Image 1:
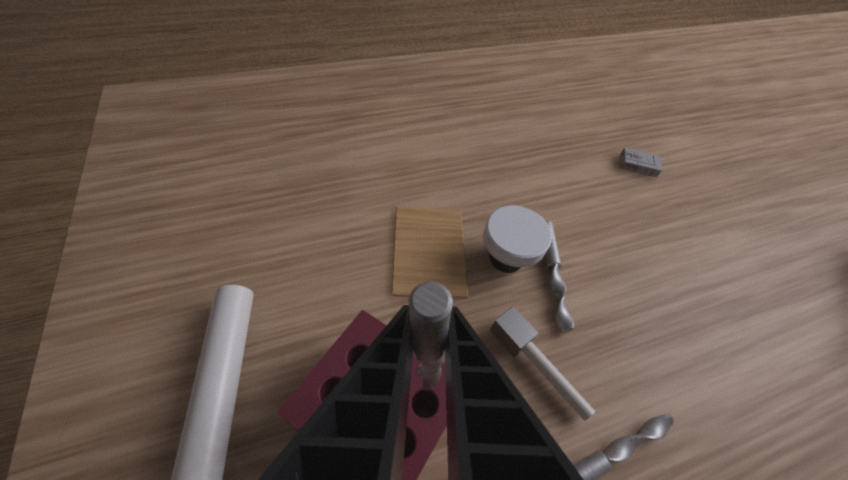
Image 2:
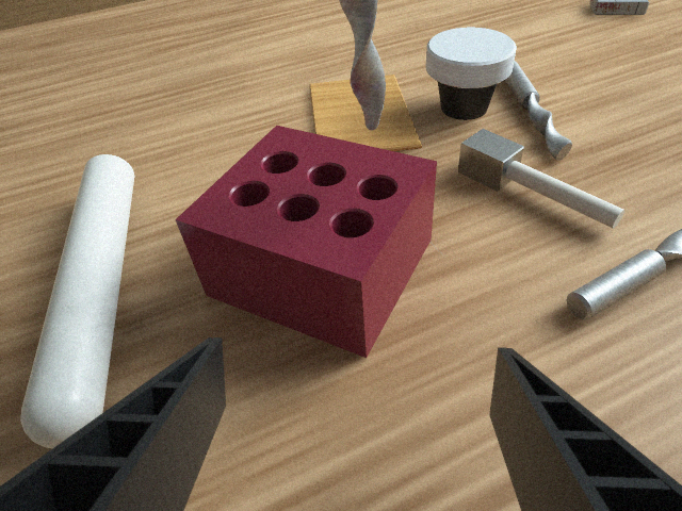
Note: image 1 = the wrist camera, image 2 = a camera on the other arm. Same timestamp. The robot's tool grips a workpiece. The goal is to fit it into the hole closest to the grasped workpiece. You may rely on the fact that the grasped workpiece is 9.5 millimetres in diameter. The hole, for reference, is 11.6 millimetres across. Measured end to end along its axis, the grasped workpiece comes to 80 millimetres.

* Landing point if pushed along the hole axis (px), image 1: (424, 391)
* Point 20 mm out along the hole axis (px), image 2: (375, 130)
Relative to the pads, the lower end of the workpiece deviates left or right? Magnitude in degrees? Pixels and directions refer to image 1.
0°
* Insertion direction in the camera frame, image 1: [-0.08, 0.59, 0.81]
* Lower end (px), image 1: (428, 378)
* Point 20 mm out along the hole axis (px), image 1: (428, 391)
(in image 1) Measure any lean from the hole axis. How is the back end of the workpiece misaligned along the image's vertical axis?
Tilted down
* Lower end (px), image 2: (372, 120)
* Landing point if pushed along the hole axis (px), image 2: (374, 177)
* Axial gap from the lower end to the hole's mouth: 20.3 mm
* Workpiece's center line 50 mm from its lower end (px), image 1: (429, 340)
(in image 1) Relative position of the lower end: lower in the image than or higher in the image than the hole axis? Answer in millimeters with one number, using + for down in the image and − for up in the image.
-4.9
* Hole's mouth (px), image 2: (377, 186)
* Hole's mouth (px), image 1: (424, 403)
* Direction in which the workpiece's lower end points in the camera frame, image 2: [0.13, 0.64, 0.76]
